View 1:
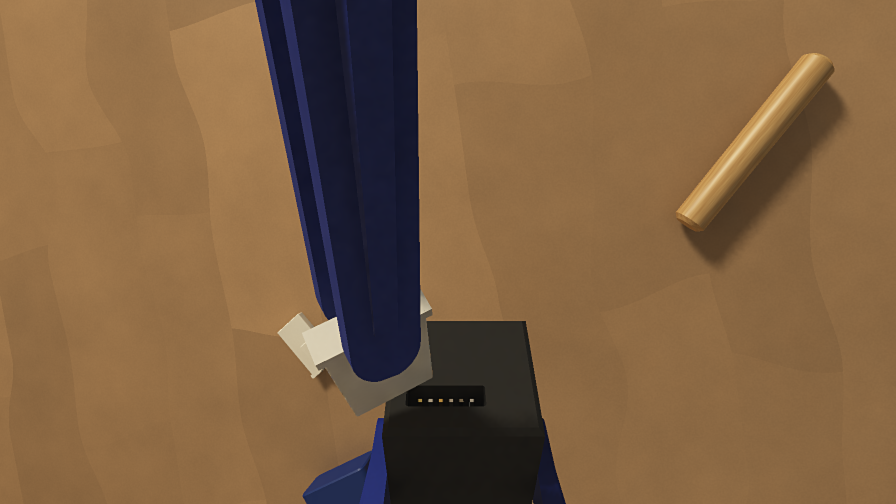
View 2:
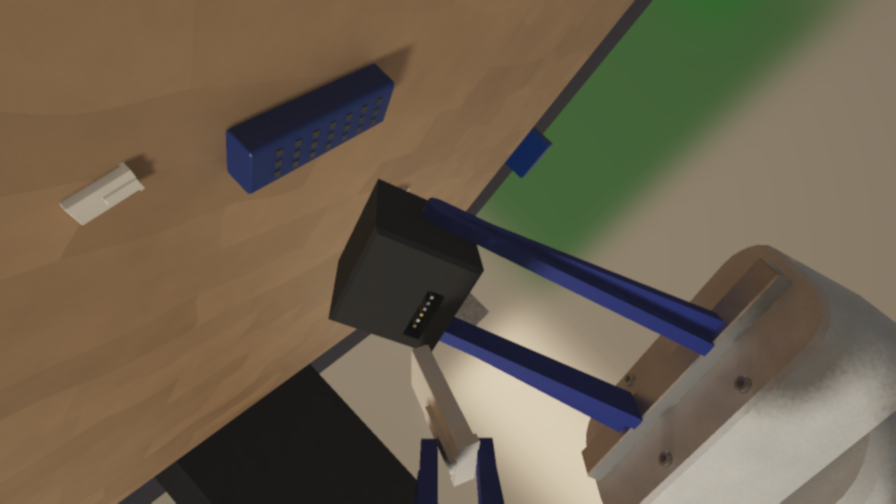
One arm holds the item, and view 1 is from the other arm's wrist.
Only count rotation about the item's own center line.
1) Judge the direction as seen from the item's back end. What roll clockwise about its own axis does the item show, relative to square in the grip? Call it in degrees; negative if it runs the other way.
3
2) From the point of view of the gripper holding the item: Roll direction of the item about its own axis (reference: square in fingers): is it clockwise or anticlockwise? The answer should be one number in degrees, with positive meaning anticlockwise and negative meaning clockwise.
-3
